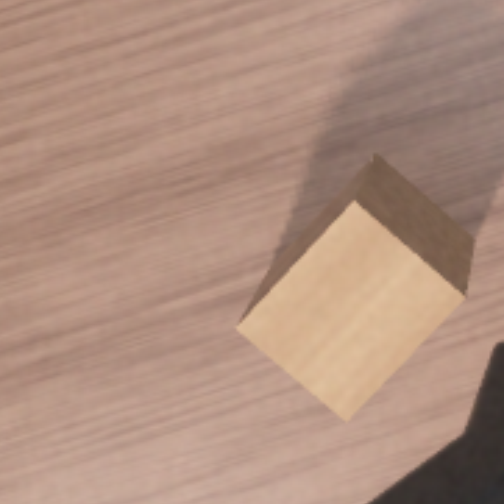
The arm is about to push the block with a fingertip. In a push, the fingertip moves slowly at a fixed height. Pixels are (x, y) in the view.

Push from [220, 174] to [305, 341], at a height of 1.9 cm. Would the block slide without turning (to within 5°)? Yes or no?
No
